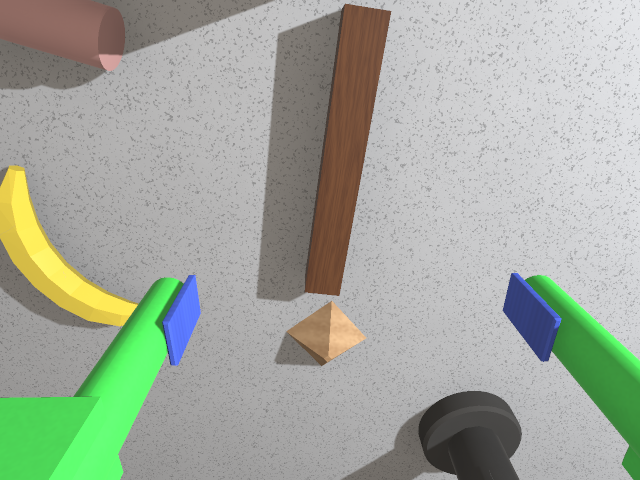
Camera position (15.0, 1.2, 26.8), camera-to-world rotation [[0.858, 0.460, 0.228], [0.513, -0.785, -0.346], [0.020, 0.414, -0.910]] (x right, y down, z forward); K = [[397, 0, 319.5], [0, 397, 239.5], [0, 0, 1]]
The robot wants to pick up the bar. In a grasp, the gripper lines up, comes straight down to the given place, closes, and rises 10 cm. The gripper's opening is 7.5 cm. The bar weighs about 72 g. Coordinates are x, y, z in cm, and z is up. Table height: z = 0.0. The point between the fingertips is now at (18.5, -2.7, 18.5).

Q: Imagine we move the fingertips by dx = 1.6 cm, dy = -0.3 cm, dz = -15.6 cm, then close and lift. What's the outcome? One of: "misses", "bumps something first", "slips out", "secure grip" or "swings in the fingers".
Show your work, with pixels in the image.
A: Open fingertips: (286, 172) and (408, 171)
Their height above the table: 3.0 cm
Way in: clear.
Between the pads: nothing. They close 0.3 cm short of it.
Answer: misses
